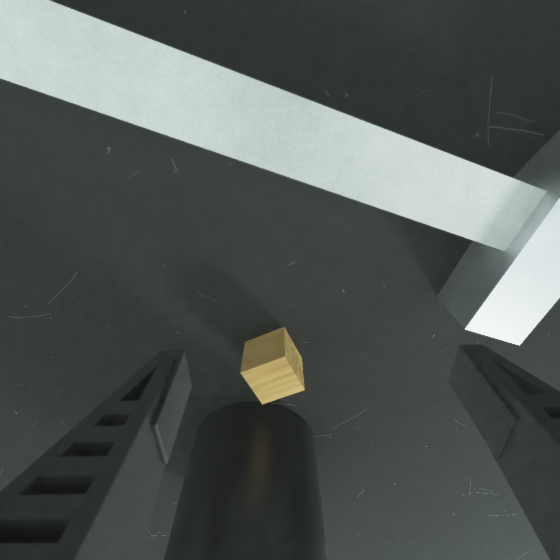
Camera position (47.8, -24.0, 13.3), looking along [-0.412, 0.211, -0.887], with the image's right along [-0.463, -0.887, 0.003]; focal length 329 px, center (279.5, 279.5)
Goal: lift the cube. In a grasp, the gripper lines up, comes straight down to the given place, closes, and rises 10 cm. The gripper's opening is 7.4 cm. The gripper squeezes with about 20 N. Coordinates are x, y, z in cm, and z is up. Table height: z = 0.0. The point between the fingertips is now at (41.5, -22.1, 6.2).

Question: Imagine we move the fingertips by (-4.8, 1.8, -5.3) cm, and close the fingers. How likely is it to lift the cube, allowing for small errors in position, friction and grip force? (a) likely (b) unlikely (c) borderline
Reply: c

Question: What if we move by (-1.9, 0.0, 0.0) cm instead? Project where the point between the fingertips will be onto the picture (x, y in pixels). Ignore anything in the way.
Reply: (346, 408)

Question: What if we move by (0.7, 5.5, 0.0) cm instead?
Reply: (148, 414)

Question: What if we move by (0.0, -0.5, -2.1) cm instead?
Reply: (327, 317)

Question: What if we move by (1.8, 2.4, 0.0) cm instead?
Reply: (213, 351)

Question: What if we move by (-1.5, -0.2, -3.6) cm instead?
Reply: (330, 325)

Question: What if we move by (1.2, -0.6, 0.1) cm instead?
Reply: (321, 328)
